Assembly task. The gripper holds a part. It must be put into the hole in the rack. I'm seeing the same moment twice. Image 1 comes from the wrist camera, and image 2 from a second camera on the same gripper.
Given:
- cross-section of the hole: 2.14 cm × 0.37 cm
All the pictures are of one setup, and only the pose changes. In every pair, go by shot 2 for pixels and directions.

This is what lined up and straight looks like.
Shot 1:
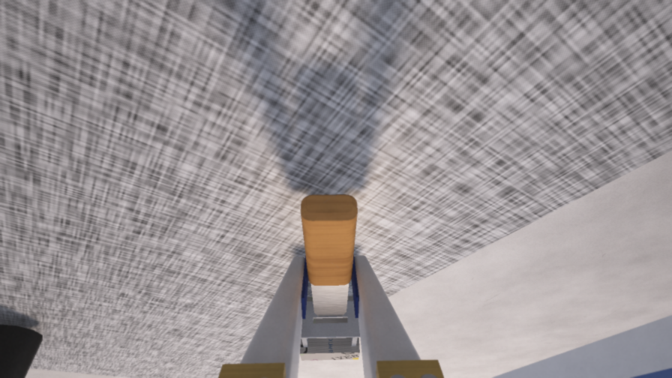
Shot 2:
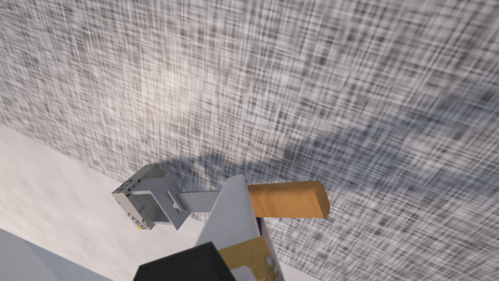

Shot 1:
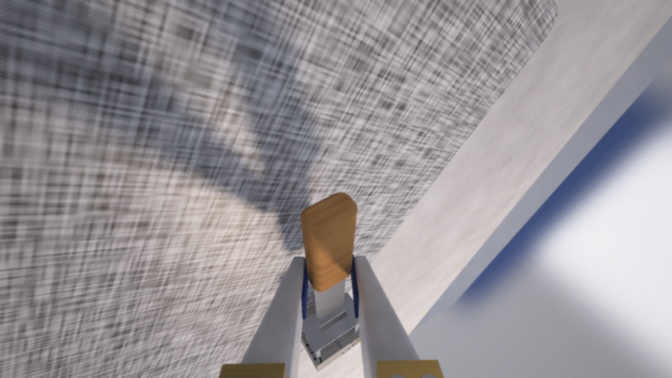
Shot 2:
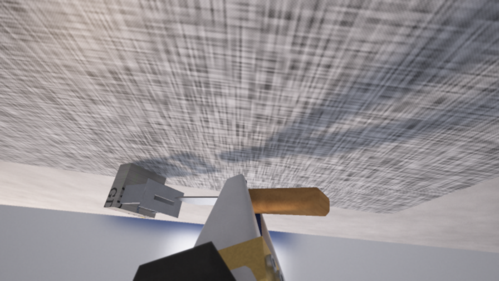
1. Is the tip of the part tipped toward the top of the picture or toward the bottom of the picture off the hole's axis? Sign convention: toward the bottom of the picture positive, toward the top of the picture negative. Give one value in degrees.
-1.5
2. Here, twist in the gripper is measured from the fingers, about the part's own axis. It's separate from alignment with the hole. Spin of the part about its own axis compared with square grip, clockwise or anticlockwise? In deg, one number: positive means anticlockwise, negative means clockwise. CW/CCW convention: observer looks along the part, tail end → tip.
31.7
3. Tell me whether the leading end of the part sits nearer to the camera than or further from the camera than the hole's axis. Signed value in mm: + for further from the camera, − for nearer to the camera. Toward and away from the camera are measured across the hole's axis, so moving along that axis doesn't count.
-4
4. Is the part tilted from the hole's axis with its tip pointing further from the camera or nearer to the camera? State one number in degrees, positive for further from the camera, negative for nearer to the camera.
1.7
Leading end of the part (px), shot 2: (181, 200)

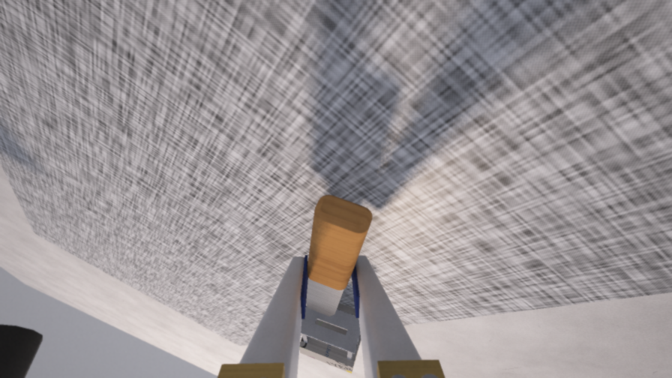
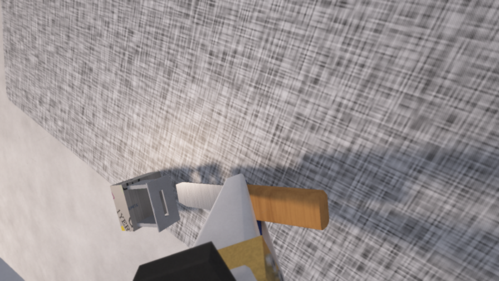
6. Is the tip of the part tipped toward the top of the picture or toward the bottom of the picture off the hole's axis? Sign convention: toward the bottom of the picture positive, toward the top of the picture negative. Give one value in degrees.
-6.6
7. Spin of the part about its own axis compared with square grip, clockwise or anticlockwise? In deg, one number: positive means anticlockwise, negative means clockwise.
-20.4
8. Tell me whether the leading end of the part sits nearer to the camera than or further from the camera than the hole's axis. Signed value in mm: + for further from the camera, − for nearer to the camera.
-3
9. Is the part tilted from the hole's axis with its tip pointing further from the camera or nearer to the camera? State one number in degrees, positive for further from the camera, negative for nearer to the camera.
-2.2
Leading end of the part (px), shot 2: (177, 193)

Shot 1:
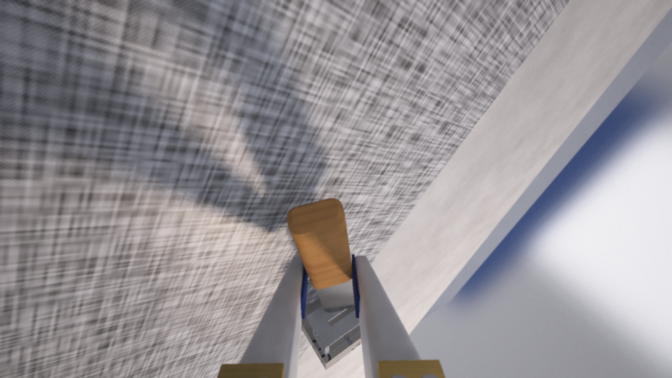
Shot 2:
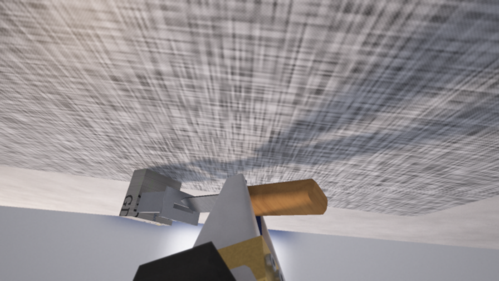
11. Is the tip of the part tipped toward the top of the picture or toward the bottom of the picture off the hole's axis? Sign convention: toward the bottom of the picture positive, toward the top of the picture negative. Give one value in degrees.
1.8
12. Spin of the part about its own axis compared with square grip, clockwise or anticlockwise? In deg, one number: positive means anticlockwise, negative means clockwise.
12.7
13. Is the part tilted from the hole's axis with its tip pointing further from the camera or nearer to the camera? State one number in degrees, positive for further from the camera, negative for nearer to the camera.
6.7
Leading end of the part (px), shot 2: (186, 205)

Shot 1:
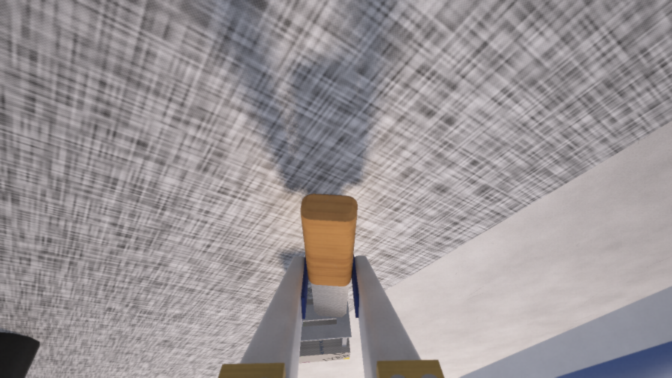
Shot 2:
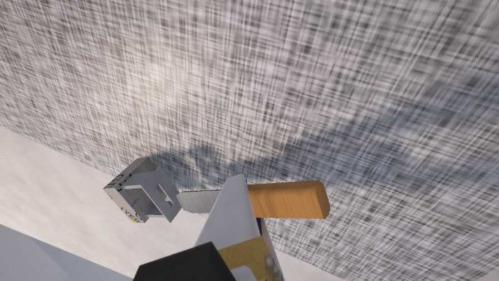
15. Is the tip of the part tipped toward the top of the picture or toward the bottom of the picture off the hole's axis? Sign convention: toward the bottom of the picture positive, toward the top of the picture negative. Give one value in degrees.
0.0
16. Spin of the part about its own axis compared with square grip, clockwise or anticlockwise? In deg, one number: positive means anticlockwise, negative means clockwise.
-5.1
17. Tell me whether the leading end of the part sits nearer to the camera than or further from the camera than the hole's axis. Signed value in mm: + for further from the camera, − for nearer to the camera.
4
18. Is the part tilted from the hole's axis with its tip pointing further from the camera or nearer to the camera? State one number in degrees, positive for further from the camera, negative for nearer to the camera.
0.0
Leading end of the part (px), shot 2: (179, 202)
